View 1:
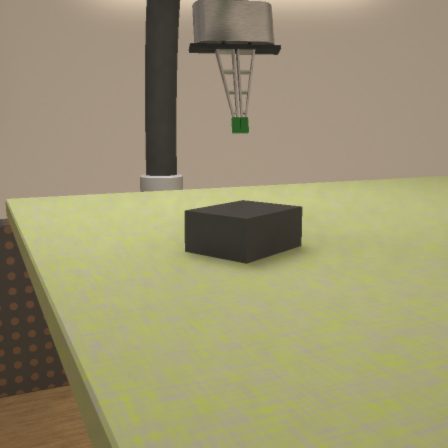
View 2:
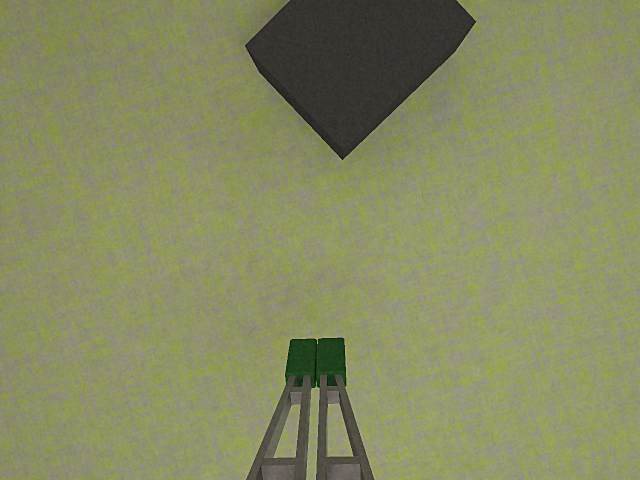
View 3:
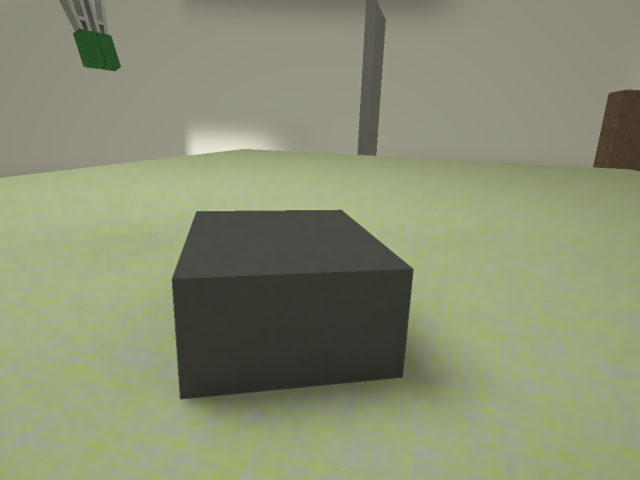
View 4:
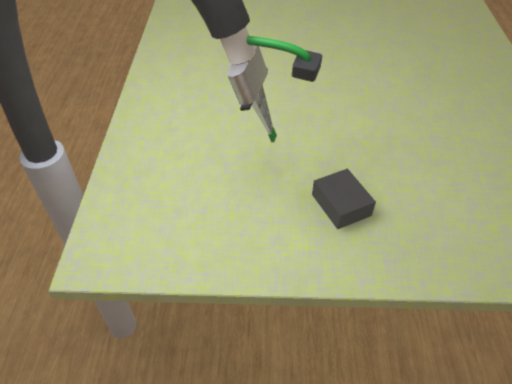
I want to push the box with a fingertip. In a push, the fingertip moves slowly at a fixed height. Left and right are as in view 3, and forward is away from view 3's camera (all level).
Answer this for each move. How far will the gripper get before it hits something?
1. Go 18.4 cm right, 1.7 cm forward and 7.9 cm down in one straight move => All the way
